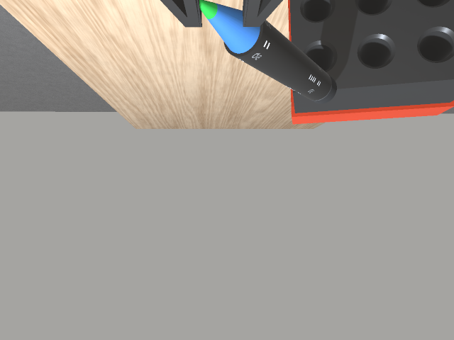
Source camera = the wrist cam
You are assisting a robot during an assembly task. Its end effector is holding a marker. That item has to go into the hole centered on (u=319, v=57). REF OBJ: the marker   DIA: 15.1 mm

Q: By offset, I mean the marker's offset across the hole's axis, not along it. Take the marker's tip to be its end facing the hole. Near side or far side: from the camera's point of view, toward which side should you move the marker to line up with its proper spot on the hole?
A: Far side
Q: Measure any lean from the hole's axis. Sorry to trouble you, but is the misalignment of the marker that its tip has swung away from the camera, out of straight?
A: Yes
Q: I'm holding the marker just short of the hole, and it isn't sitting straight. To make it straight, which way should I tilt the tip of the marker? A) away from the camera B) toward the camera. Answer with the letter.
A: B
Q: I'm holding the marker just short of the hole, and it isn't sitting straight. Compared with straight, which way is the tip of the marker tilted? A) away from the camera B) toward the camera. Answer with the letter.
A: A
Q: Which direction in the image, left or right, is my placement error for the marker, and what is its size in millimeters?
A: Right, 4.8 mm
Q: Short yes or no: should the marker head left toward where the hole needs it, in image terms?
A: Yes
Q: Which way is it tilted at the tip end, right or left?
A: right
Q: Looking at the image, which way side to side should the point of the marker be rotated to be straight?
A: Left
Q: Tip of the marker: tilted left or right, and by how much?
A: Right by 21°
